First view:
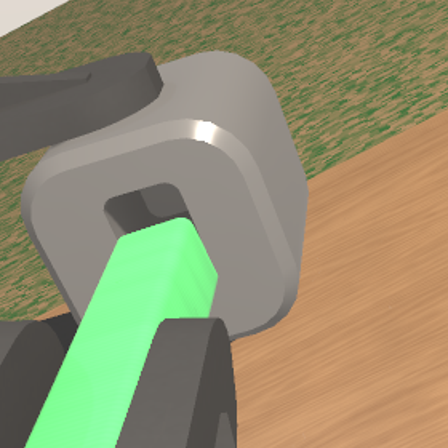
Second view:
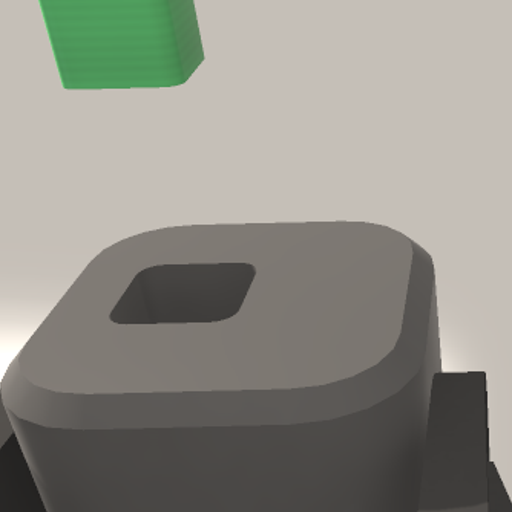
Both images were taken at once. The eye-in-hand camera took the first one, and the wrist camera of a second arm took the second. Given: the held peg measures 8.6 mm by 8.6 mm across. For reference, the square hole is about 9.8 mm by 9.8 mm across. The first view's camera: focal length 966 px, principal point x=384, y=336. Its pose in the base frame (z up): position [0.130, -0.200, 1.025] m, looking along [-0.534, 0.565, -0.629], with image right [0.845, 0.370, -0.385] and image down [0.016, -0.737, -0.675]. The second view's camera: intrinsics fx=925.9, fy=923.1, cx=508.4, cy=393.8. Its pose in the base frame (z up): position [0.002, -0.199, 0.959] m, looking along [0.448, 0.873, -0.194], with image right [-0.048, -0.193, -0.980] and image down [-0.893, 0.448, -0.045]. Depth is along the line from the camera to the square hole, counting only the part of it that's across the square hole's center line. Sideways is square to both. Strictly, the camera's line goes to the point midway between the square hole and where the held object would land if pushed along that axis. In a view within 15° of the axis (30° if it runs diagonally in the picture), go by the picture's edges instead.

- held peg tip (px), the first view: x=168, y=261
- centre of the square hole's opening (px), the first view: x=152, y=226
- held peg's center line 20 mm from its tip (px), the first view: x=132, y=367
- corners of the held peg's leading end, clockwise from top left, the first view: x=112, y=239, x=188, y=214, x=221, y=283, x=149, y=305
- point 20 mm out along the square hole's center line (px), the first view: x=118, y=309
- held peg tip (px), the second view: x=136, y=71
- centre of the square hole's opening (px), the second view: x=185, y=291
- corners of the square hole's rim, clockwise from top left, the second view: x=142, y=265, x=261, y=262, x=234, y=321, x=102, y=325
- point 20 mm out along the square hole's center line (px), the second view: x=120, y=26
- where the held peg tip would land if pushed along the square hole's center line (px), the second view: x=182, y=260
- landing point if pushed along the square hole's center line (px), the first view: x=189, y=201
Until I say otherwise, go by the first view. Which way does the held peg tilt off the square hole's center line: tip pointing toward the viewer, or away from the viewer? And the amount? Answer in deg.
0°
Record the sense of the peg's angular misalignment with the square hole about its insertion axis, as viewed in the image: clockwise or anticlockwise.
anticlockwise
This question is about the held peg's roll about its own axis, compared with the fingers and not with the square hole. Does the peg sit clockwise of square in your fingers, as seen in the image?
No
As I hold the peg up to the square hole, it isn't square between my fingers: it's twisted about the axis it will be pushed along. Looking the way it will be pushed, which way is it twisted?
Counterclockwise
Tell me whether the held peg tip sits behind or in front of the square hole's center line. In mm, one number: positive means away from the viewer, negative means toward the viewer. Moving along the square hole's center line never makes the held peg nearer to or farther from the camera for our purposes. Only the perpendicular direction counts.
-5.0
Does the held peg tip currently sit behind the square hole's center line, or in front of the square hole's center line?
in front
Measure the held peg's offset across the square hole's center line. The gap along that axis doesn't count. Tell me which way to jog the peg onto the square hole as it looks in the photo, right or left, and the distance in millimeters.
Left, 3.0 millimeters
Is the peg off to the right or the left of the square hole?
It's off to the right.
